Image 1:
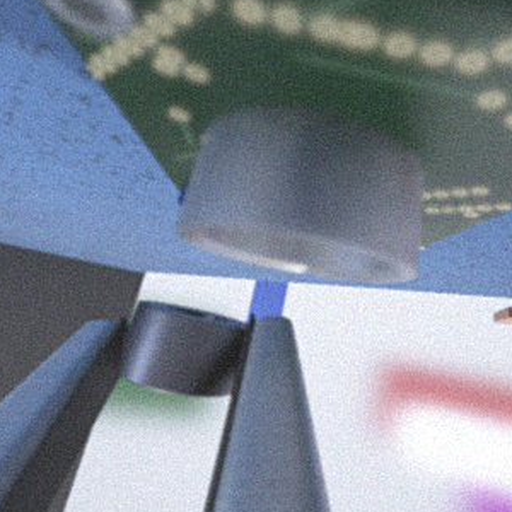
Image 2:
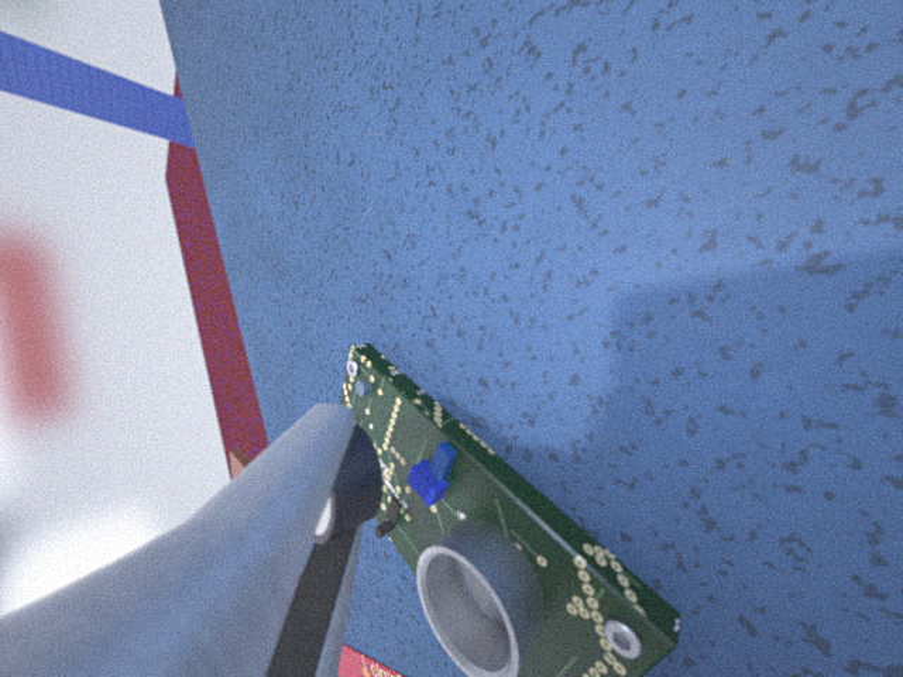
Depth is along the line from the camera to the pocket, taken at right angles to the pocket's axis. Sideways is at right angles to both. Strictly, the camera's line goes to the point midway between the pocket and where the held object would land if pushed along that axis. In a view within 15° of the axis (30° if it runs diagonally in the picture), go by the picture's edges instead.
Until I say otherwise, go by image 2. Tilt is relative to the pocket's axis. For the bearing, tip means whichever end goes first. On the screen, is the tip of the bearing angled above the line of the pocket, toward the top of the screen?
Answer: No
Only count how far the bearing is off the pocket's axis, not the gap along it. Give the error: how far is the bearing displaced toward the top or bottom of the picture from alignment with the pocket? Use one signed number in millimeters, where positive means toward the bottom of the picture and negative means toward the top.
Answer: -34.9 mm
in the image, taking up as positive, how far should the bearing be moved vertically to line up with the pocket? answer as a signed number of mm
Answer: -34.9 mm
